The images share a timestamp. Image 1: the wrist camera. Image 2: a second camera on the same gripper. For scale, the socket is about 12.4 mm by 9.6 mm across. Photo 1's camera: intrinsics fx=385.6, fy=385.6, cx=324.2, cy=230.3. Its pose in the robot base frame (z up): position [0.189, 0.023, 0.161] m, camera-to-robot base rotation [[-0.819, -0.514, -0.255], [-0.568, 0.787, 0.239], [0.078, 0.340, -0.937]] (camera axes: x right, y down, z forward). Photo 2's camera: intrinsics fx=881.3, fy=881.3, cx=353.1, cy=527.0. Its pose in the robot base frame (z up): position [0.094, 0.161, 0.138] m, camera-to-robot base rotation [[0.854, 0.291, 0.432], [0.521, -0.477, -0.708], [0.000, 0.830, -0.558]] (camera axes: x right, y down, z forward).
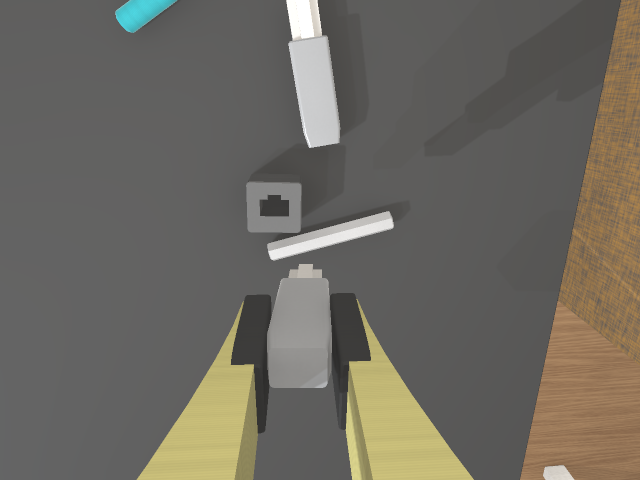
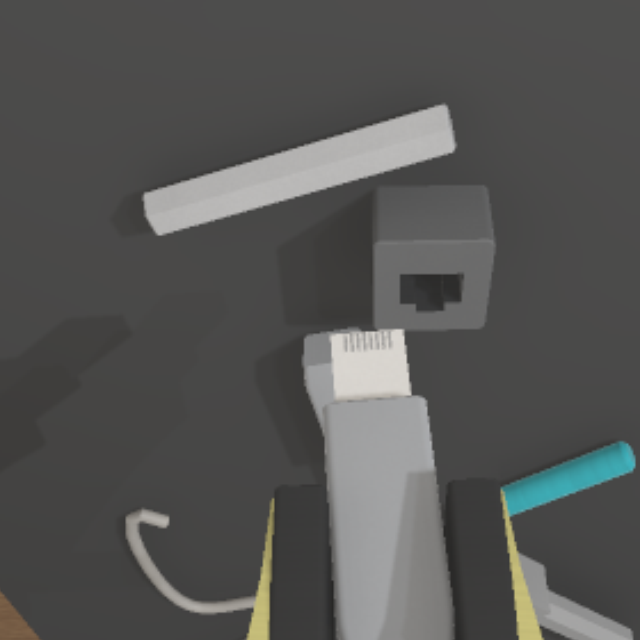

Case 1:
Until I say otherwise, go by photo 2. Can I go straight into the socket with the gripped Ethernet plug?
No. Tilt the gripped Ethernet plug's tail end 3.4 deg left and 5.9 deg to the near side, pivoting on its leading end. Move the gripped Ethernet plug 11.9 mm right and 17.6 mm to the far side. Then push it straight in.
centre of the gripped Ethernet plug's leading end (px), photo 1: [306, 277]
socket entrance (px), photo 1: [274, 208]
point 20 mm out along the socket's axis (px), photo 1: [272, 223]
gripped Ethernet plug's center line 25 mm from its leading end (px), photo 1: [303, 307]
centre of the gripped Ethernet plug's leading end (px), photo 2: [367, 344]
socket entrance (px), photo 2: [431, 288]
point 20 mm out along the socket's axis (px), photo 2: [436, 361]
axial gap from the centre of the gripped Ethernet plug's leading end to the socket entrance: 32.4 mm
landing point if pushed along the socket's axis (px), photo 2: [365, 217]
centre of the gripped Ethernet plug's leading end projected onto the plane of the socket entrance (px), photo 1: [303, 244]
